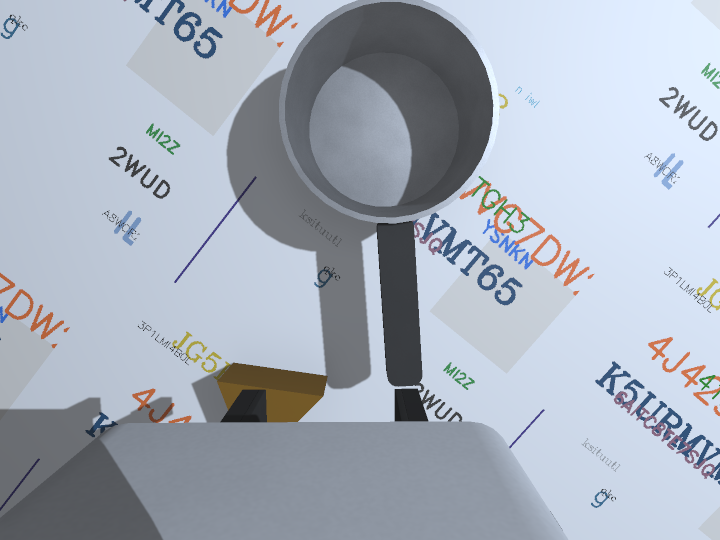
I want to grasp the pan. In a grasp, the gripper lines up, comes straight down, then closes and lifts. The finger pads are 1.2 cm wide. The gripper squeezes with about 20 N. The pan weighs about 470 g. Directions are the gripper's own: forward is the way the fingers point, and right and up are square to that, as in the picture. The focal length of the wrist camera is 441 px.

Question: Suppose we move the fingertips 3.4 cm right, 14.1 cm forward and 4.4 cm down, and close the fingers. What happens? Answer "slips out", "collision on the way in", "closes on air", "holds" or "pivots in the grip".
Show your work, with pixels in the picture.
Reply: Open fingertips: [367, 378] and [429, 378]
Their height above the table: 4.6 cm
Way in: clear.
The fingers overlap it by 0.8 cm from their tips.
Width at the pads: 2.1 cm
Once gripped, the pads press on it head-on.
Weight: about 470 g
Center of mass: [386, 136], 15.5 cm horizontally from the middle of where it's gripped
That's more twist than the pads can resist.
Answer: pivots in the grip

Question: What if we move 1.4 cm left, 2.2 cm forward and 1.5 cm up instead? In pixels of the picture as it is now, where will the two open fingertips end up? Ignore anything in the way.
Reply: [239, 342] and [350, 341]

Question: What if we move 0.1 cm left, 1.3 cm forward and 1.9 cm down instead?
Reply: [274, 443] and [389, 442]
